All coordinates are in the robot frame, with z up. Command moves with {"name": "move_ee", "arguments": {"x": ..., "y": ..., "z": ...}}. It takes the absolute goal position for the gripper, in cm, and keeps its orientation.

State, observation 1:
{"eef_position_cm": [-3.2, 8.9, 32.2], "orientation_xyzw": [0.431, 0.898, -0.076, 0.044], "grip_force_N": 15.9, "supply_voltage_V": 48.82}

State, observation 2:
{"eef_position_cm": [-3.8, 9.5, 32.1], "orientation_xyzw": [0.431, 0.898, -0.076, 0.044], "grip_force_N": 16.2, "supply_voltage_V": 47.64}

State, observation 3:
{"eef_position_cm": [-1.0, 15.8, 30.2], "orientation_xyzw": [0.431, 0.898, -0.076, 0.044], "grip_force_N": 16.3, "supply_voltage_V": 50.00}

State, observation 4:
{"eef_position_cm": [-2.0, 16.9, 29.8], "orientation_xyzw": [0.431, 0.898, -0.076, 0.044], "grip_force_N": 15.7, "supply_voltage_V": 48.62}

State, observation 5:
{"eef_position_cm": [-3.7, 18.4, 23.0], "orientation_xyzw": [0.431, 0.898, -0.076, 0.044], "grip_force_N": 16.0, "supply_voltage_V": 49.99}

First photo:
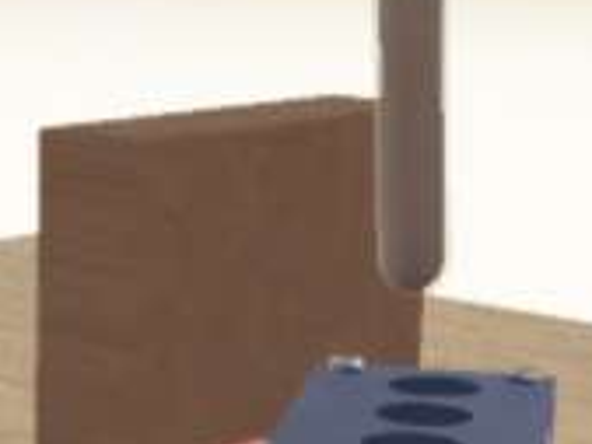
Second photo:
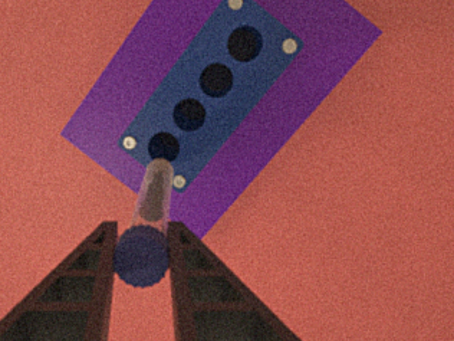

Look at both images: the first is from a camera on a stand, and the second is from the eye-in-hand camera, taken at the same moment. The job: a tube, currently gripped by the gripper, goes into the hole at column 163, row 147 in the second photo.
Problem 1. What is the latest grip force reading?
16.0 N
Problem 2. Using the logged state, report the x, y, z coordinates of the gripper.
[-3.7, 18.4, 23.0]
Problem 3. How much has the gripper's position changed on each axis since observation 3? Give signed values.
[-2.7, 2.6, -7.2]
